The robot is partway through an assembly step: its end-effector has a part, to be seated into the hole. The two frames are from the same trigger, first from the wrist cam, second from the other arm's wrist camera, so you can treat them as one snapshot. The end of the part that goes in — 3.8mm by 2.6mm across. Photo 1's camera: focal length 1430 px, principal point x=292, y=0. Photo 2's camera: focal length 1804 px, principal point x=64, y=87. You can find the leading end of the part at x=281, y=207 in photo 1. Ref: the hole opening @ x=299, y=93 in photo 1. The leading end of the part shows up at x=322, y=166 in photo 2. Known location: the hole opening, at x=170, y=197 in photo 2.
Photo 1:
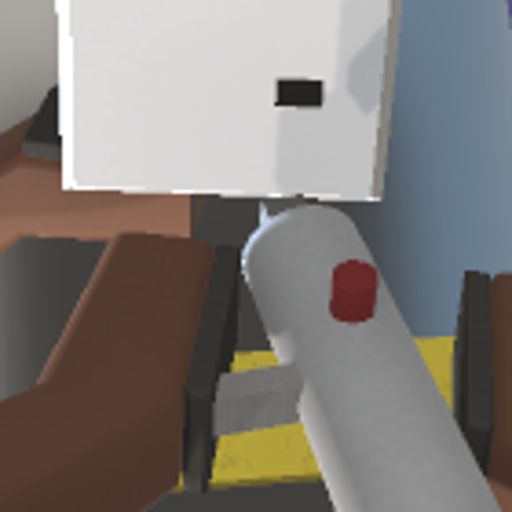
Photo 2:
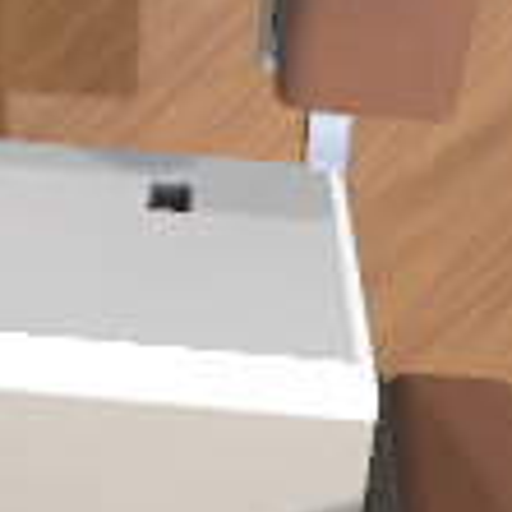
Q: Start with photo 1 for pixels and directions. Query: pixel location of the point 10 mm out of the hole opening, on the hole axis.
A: x=301, y=159
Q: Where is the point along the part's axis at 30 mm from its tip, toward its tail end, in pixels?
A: x=394, y=461
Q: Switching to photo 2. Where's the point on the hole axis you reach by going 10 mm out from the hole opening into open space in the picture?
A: x=182, y=59
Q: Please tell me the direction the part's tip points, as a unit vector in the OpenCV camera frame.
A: [-0.07, 0.99, 0.12]
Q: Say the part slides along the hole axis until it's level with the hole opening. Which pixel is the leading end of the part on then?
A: x=316, y=216
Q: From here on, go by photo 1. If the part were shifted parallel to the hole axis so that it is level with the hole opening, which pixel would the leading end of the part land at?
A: x=280, y=182
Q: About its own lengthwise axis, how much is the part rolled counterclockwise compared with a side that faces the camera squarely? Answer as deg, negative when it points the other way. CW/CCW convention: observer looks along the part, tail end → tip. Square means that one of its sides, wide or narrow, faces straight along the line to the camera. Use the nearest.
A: -21.9
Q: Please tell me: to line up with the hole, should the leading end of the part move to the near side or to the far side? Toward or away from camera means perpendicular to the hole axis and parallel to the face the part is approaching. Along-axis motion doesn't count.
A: near side
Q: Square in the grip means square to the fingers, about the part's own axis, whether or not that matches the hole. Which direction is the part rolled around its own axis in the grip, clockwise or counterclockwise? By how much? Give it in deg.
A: 0.0 degrees
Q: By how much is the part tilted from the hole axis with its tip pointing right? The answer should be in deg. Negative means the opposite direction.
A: -15.5
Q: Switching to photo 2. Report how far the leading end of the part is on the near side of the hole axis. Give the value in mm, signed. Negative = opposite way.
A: +1
